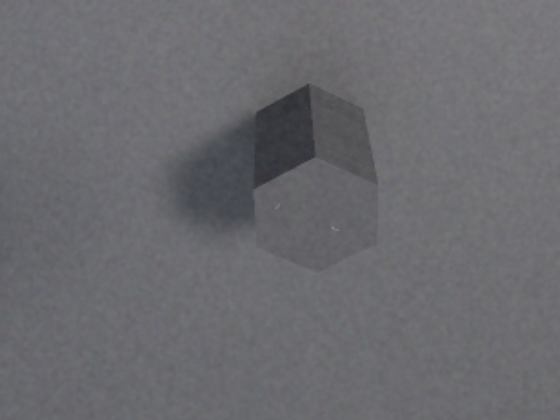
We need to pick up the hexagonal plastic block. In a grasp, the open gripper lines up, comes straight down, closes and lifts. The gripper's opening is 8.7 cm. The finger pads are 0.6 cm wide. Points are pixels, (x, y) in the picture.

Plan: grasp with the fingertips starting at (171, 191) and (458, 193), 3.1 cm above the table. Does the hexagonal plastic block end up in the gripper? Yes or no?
Yes
